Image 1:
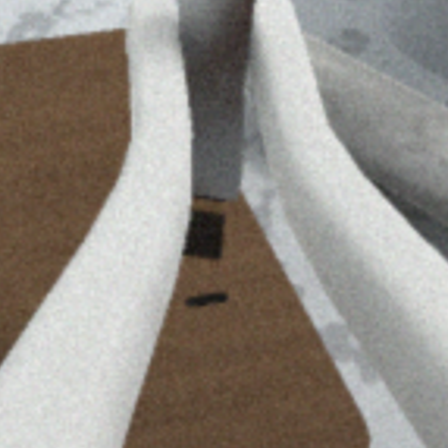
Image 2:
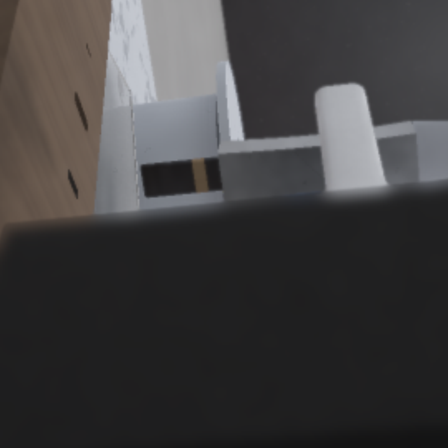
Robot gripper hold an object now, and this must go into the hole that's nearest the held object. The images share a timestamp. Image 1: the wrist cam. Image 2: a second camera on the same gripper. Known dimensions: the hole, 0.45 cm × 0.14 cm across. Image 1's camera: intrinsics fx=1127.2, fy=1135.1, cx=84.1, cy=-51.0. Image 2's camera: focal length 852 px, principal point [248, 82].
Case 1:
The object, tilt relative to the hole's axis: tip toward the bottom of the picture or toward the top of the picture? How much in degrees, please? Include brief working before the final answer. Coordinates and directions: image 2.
Tip at [143, 181]
30 mm back along its center line: [418, 153]
If it were straight, that would be at [416, 146]
The difference has a component of 7.2 px toward the bottom of the picture
At about 9.32 px/mm, that's 7.2 / 9.32 = 0.8 mm
Its tail end leans asin(0.8 / 30) = 2° that way, so its tip points toward the top of the picture
Final answer: 2° up

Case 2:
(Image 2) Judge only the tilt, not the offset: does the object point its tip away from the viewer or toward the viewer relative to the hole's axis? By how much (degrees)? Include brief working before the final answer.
If it were straight, the object would be seen about 80° from end-on
It's seen about 79° from end-on
Its tail end leans 80 - 79 = 1° toward the viewer, so its tip points away from the viewer
Final answer: 1° away

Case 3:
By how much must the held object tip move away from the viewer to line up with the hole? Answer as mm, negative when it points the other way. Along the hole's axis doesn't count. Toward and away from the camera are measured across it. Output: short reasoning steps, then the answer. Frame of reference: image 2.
Image 2: tip at [143, 181], hole at [73, 184]
Image 1: tip at [200, 254], hole at [206, 299]
Let g be the gap along the axis, d the offset away from image 2's camera, and s the offset downward in image 2
s ≈ 0.7 mm
In image 2 it looks 7.5 mm out along the axis: 0.97 g + 0.25 d = 7.5
In image 1 it looks -0.8 mm across the axis (right is positive): 0.46 d + 0.89 s = -0.8
Solving: g = 8.5 mm, d = -3.1 mm
Final answer: +3.1

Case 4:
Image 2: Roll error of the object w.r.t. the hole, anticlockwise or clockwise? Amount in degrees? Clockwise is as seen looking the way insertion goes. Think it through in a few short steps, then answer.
Across its tip, its midline runs from [140, 165] to [145, 197]
Matched to the hole, that would run from [139, 169] to [146, 192]
So it's rolled about 27° clockwise
Final answer: 27° clockwise

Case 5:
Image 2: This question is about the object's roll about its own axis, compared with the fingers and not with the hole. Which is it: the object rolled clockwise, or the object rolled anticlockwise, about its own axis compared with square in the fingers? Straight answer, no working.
Clockwise

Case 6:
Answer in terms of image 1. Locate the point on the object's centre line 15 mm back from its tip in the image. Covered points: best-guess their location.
[209, 124]

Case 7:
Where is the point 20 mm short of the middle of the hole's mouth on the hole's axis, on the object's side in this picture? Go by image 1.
[216, 132]

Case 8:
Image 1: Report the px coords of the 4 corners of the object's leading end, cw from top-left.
[180, 247], [222, 254], [220, 261], [178, 254]

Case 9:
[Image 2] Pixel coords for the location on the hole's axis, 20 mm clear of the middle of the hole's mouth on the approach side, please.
[247, 161]

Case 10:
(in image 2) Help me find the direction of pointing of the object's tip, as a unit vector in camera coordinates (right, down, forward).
[-0.99, 0.11, 0.06]

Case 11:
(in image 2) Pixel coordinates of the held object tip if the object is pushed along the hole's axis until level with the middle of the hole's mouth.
[66, 191]

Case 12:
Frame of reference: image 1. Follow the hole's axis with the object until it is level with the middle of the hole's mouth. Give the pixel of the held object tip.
[196, 323]

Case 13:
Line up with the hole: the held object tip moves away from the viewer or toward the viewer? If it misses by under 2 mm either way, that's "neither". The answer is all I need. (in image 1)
Away

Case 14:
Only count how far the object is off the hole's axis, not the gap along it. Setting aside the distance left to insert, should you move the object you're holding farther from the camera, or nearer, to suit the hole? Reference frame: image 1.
Farther
